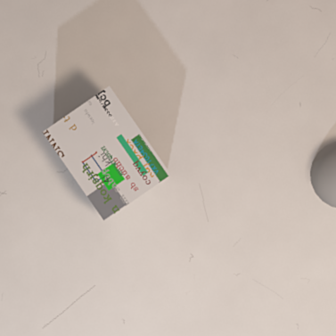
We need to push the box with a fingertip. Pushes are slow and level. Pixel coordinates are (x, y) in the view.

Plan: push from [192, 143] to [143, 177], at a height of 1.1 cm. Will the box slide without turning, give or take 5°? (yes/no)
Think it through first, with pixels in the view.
In the view, it goes mostly left.
The center of mass is at [107, 156].
The push's line passes below the center of mass.
Pushing left, below the center of mass, turns it clockwise.
Answer: no
